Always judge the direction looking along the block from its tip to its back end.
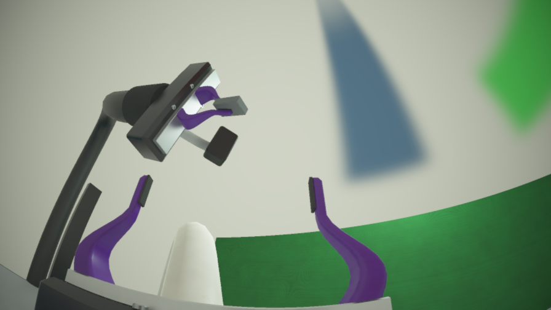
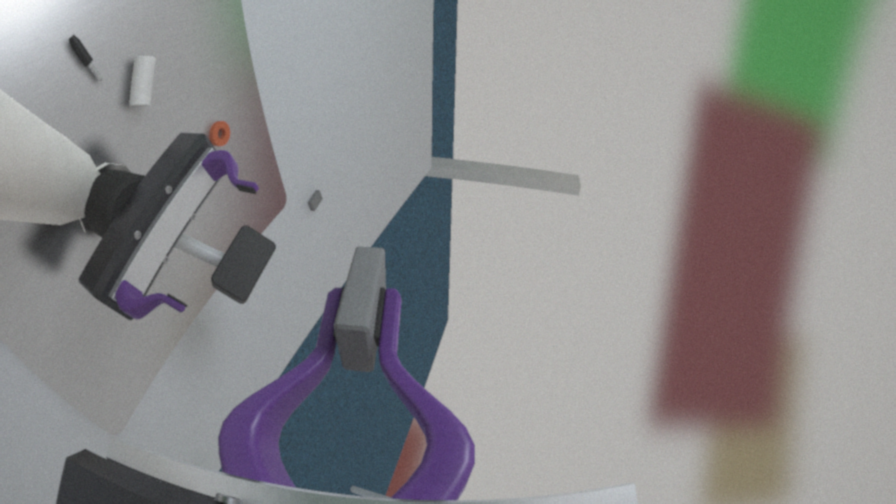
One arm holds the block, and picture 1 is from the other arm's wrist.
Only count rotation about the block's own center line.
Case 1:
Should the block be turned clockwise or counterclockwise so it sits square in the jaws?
clockwise
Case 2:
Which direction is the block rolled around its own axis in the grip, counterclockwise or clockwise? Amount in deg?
counterclockwise, 5.0°
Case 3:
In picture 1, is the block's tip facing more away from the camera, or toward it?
toward
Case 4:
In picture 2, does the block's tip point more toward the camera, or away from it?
away
